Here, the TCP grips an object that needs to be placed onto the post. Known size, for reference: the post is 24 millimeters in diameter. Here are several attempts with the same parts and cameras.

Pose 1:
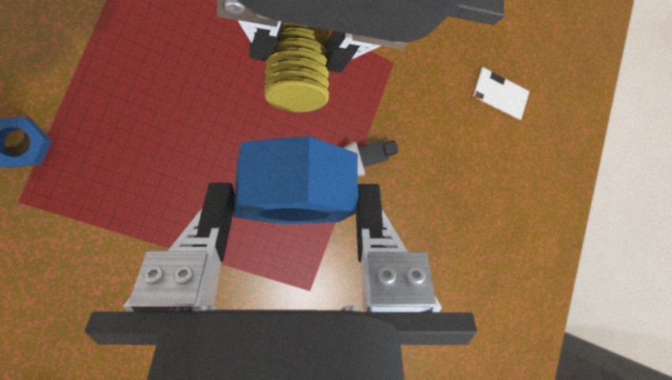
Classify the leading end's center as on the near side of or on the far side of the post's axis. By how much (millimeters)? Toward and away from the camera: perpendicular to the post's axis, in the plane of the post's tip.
0.0 mm

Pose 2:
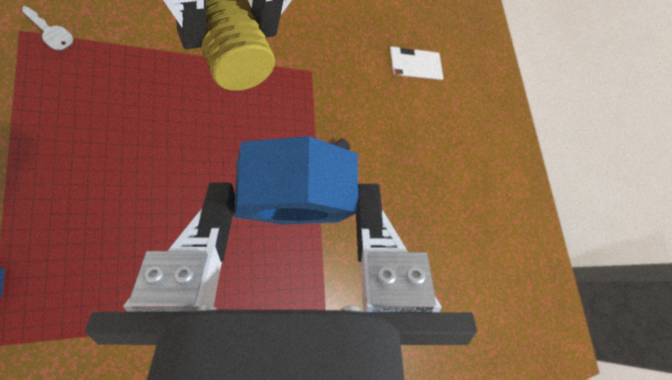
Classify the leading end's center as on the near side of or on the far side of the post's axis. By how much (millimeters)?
far side, 6.6 mm
